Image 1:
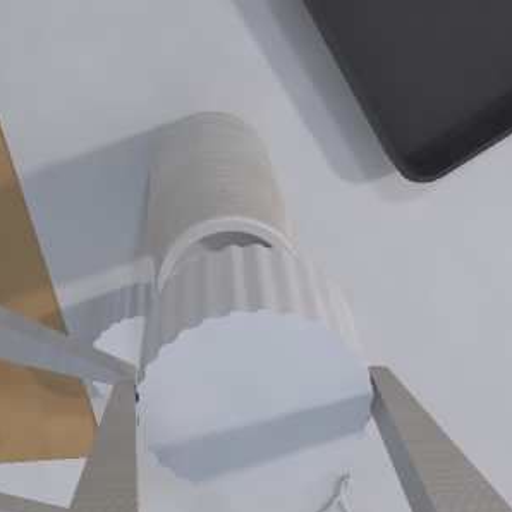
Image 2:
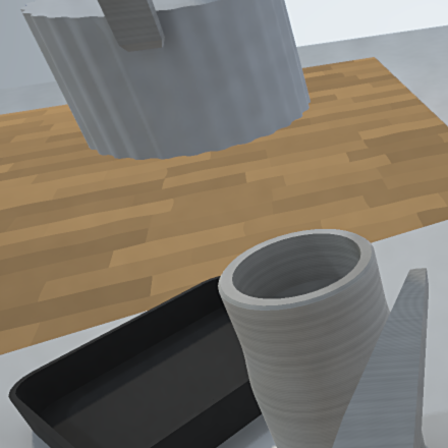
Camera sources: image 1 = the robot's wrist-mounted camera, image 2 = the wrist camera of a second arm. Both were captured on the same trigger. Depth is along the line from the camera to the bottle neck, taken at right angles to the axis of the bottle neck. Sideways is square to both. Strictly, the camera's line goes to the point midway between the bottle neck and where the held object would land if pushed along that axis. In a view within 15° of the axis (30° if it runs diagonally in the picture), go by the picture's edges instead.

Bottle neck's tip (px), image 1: (228, 287)
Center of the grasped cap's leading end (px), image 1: (246, 339)
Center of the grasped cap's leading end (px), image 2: (204, 116)
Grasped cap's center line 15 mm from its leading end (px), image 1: (250, 374)
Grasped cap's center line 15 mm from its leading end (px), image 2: (182, 56)

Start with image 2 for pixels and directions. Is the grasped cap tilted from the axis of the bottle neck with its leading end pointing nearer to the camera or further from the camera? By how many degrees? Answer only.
3 degrees further

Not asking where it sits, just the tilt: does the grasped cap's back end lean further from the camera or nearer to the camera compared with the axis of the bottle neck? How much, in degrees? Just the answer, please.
3 degrees nearer
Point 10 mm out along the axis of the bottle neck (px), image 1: (231, 303)
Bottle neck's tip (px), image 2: (297, 263)
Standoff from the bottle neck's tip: 47 mm
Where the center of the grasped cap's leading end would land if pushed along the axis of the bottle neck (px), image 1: (231, 255)
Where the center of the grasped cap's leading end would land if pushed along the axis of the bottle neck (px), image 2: (260, 271)

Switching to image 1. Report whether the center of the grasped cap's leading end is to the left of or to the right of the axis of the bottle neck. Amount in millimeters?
3 mm right

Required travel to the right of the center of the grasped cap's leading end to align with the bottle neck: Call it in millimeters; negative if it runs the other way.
-3
